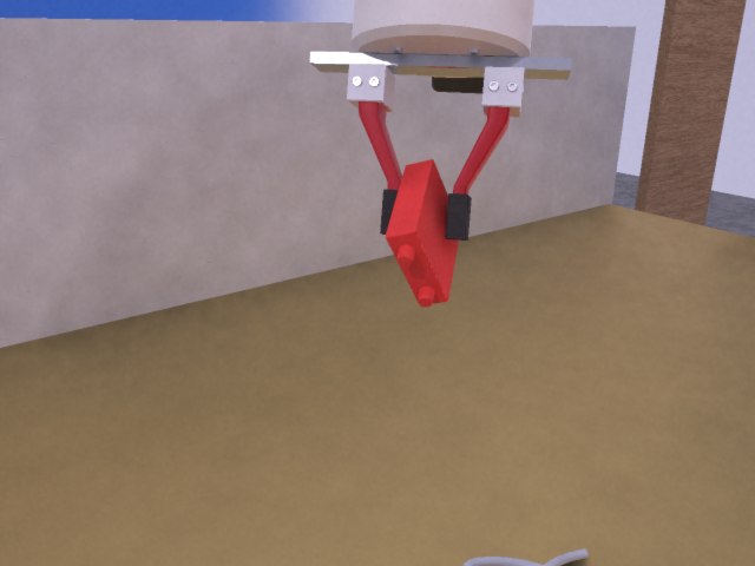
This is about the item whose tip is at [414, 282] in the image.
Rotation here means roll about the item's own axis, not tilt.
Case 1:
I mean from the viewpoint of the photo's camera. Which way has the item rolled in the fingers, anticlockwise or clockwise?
Anticlockwise
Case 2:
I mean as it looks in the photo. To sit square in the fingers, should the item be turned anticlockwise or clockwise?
Clockwise
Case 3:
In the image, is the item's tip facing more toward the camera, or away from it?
Toward
